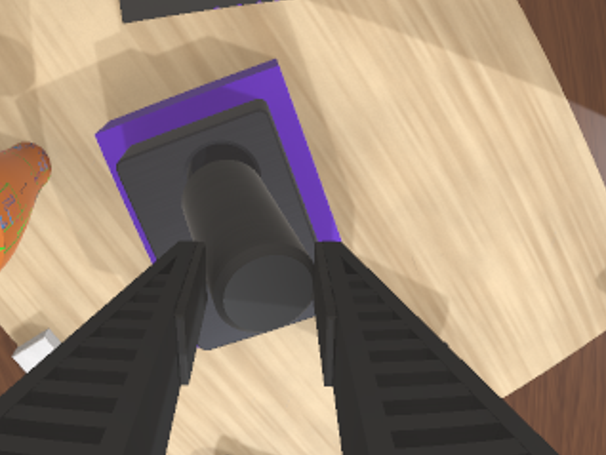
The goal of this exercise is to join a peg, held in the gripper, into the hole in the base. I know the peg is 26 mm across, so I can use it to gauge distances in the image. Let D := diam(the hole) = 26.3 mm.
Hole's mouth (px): (221,178)
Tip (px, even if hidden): (222,195)
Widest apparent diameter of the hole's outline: 70 px
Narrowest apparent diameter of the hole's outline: 67 px
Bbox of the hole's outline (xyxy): [186, 144, 256, 211]
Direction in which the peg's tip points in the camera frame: [-0.27, -0.38, 0.88]
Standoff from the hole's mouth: 38 mm
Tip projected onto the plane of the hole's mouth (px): (226,162)
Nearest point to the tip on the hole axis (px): (216,214)

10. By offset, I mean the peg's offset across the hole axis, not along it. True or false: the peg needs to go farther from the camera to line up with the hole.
True

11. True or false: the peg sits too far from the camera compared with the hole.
False

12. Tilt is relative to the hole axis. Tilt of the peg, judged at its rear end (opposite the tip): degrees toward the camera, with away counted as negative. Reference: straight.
-5°

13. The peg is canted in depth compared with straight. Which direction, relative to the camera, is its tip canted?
Toward the camera

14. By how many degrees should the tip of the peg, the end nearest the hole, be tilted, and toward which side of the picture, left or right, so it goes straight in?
15° to the right

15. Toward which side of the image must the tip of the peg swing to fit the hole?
Right
